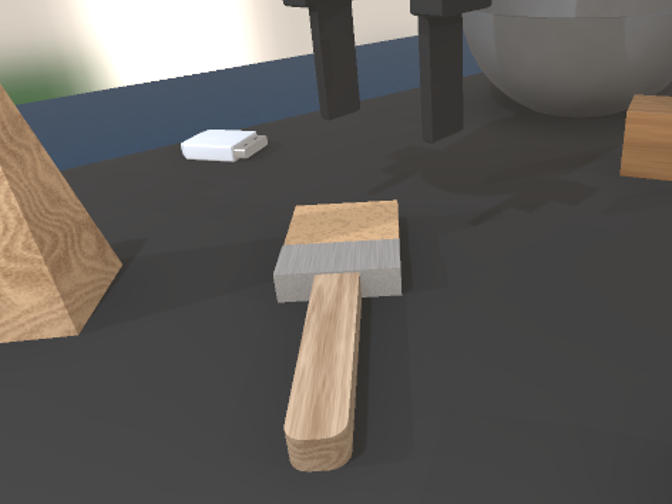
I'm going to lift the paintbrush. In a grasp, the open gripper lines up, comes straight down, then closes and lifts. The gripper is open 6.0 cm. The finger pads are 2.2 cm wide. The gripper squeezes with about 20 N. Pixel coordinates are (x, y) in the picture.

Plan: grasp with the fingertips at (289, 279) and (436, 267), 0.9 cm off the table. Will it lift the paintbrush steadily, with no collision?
No
